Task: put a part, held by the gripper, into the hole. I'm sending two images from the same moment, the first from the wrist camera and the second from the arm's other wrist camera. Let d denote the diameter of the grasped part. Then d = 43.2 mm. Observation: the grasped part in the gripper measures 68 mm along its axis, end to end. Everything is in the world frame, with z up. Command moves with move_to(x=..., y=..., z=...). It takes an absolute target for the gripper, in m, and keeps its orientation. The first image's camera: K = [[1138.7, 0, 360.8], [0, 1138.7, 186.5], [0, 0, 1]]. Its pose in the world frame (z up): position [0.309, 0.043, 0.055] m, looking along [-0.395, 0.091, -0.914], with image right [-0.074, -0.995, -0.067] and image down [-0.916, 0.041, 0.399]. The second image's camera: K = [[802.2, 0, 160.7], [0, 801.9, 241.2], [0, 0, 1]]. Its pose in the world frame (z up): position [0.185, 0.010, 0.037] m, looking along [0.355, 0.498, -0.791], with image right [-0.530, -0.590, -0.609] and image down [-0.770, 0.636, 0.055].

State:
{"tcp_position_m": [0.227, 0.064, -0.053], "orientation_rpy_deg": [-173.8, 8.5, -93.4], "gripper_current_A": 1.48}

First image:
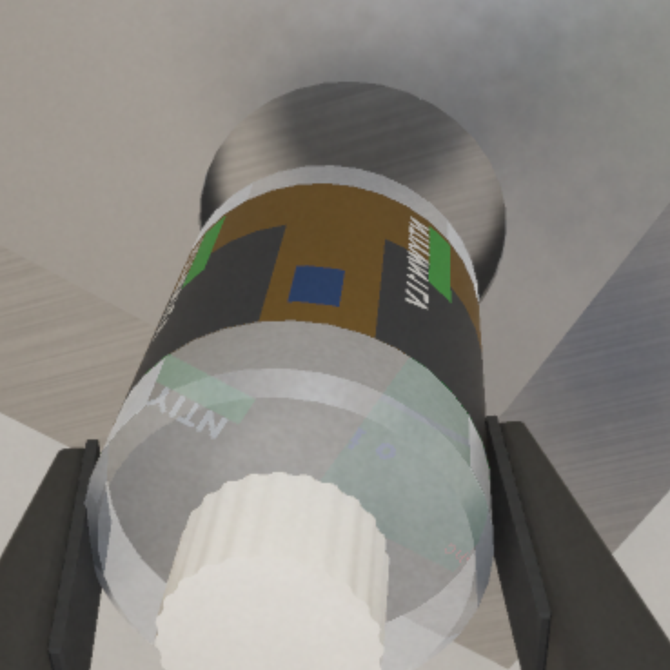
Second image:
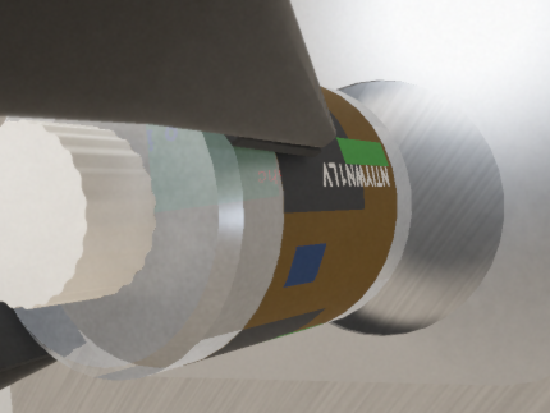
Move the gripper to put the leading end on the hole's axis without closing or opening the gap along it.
move_to(x=0.225, y=0.063, z=-0.053)
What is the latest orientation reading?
[-173.8, 8.5, -93.4]
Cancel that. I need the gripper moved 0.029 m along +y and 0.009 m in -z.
move_to(x=0.227, y=0.093, z=-0.062)
